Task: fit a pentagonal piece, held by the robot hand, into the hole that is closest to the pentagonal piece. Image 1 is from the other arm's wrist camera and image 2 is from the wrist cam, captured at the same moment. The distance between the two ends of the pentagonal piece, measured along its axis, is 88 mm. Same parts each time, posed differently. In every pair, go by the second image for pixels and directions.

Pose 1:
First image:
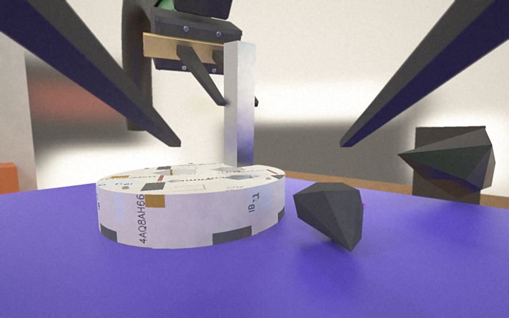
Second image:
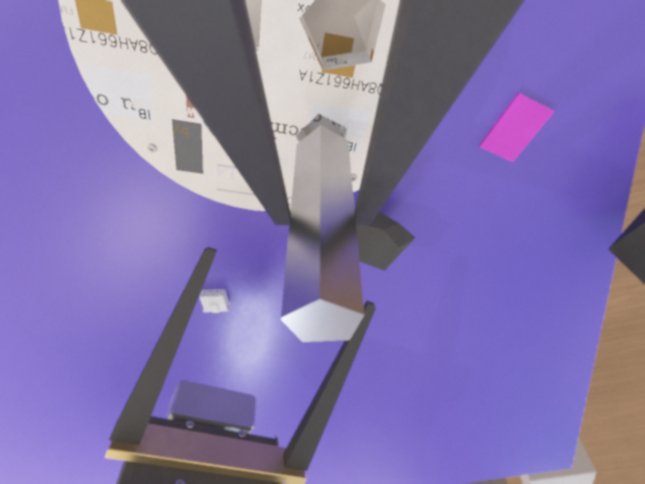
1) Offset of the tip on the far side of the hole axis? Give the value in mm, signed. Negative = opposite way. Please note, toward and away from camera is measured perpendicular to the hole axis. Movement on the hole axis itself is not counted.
-0.2

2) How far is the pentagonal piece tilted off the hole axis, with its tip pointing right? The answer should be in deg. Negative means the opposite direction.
+1.5

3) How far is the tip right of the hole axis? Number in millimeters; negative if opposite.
0.0

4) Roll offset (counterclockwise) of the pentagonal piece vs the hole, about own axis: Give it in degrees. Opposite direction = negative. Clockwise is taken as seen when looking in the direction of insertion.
-3.2
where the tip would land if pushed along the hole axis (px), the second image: (322, 139)

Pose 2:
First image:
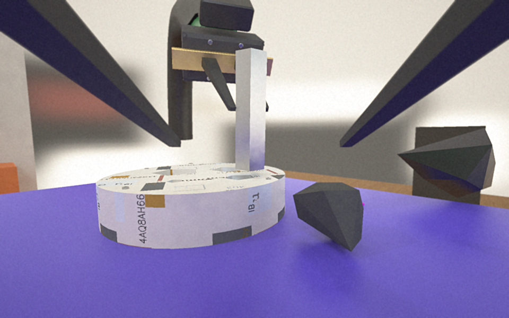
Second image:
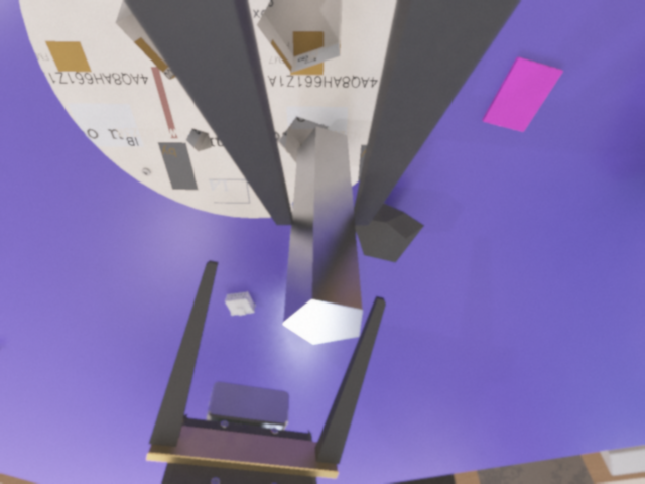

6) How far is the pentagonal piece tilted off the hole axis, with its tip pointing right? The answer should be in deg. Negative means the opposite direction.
-0.5

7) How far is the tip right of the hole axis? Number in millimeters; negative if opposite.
+8.6

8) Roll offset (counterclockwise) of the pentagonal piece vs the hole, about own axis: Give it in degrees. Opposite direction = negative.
+0.7
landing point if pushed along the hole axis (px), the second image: (324, 142)

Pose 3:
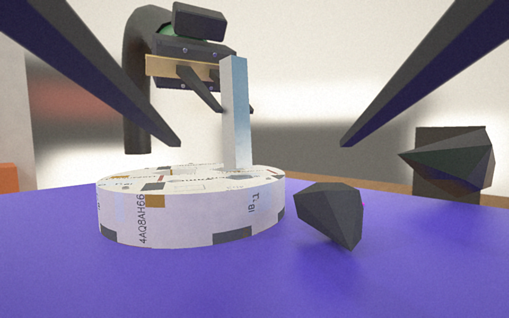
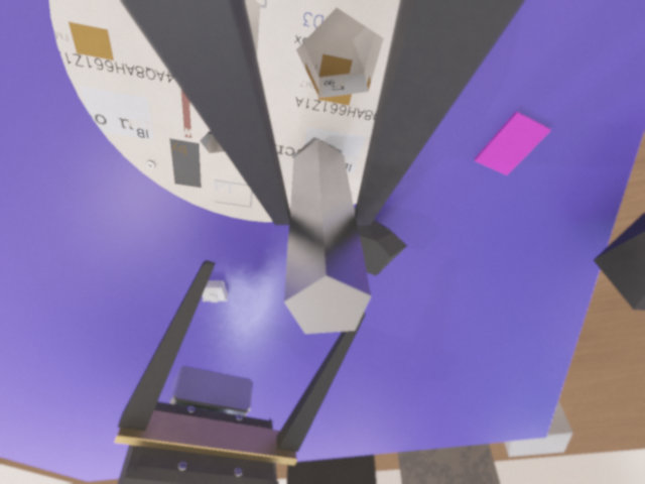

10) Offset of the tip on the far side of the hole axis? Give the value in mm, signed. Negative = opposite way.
-2.4

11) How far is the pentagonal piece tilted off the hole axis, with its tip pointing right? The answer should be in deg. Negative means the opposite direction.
-1.8

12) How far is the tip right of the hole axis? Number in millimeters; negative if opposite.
+0.5

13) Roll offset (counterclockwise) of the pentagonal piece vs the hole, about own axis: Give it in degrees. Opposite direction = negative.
-3.6
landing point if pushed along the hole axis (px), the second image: (319, 156)

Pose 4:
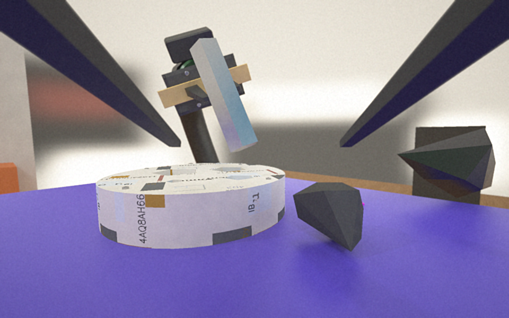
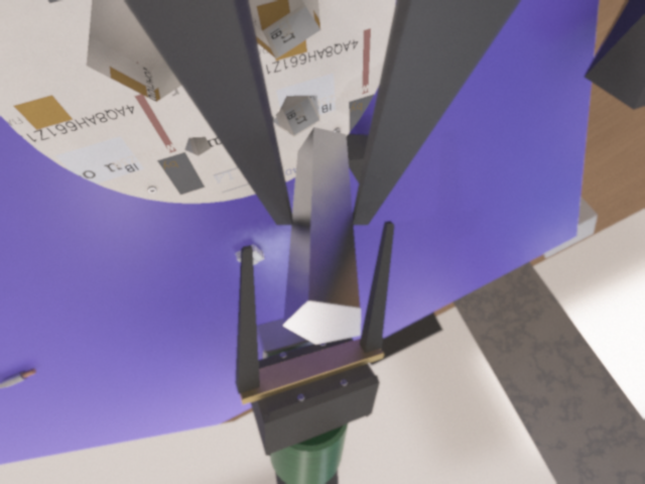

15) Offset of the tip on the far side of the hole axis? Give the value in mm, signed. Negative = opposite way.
+2.9

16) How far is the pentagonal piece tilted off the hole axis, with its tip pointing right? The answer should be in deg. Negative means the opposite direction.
+14.1

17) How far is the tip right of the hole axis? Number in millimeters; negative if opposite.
+3.7

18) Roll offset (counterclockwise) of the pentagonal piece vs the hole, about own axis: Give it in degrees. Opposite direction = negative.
-2.4
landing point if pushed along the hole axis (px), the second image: (307, 115)

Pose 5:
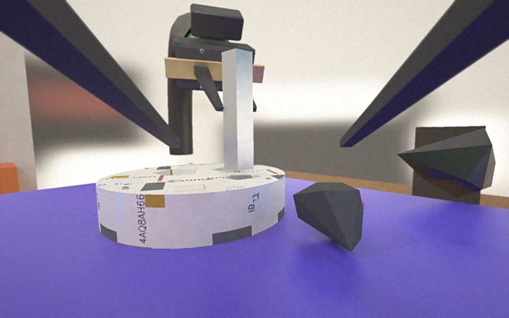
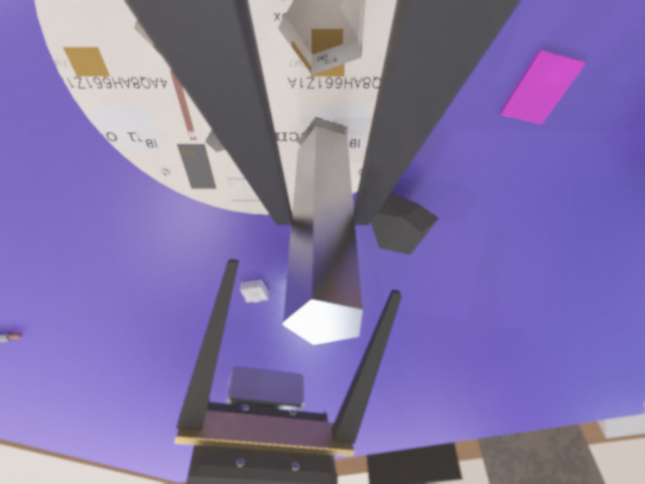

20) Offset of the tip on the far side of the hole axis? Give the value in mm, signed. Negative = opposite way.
0.0

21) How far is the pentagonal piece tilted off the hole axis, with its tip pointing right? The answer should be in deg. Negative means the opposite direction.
0.0

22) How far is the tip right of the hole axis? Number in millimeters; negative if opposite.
0.0

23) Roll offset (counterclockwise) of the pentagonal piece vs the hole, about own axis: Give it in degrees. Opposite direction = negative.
0.0
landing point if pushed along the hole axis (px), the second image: (324, 141)
